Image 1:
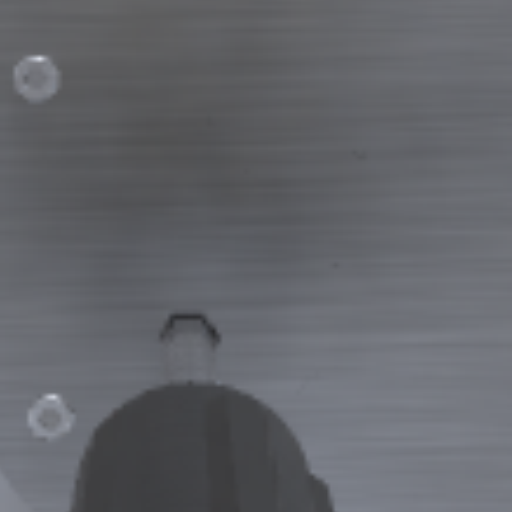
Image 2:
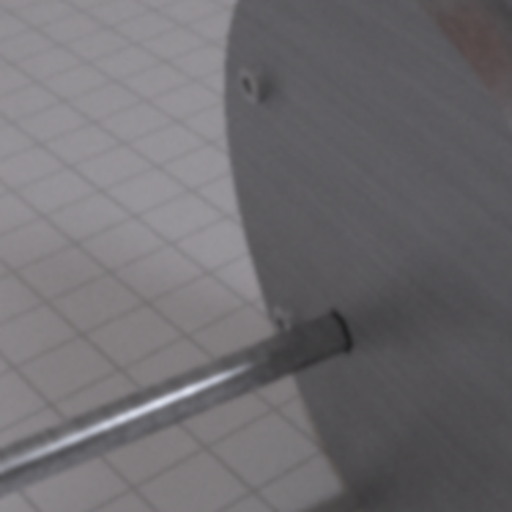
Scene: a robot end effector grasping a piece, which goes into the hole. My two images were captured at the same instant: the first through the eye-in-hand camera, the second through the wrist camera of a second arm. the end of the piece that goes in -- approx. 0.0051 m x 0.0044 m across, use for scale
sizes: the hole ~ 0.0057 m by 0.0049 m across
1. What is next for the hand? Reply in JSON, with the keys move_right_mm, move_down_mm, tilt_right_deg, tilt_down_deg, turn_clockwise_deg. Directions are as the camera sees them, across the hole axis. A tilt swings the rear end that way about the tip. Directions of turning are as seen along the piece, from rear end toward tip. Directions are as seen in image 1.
{"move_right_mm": 0.1, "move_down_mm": -0.1, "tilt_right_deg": 0, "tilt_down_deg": 0, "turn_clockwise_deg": 0}
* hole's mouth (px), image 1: (188, 339)
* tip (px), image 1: (187, 340)
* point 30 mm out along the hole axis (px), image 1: (191, 405)
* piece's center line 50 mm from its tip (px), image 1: (192, 461)
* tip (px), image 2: (338, 331)
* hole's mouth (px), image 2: (339, 331)
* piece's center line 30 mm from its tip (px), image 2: (101, 430)
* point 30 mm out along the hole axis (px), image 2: (103, 430)
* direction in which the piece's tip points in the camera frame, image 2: [0.86, -0.35, 0.38]
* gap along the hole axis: 0.2 mm
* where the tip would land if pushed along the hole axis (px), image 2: (339, 331)
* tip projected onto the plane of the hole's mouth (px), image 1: (187, 340)
